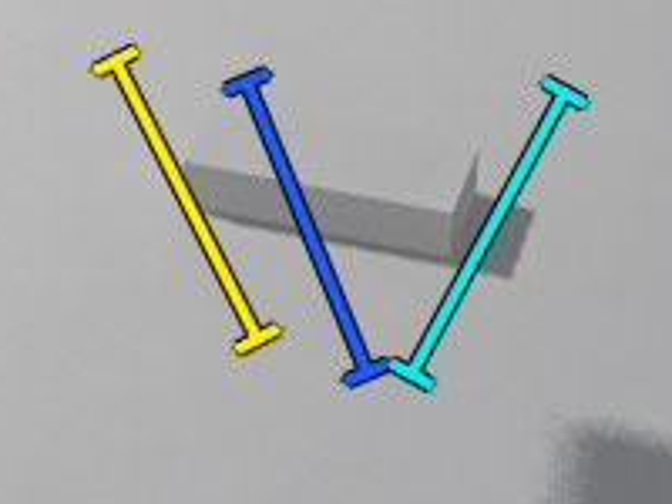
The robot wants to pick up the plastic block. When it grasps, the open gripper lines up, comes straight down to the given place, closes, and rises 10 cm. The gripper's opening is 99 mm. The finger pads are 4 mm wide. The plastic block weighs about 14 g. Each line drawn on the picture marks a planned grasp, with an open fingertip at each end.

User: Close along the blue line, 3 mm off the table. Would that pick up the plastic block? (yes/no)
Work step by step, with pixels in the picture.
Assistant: Open fingertips: (246, 81) and (367, 372)
Way in: clear.
The fingers overlap it by 9 mm from their tips.
Width at the pads: 25 mm
Once gripped, the pads press on it about 20° from head-on.
Weight: about 14 g
Center of mass: (330, 176), 9 mm horizontally from the middle of where it's gripped
The pads can hold that.
Answer: yes
